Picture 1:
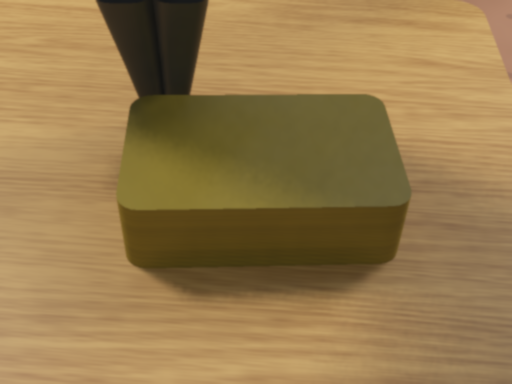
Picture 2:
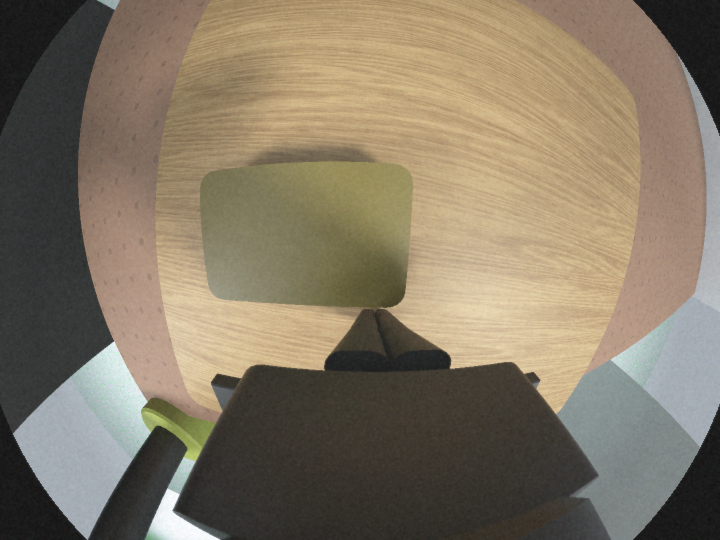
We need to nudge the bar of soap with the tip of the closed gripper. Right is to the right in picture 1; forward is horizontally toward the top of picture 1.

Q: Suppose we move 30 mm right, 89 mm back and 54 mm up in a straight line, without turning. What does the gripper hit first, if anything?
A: The bar of soap
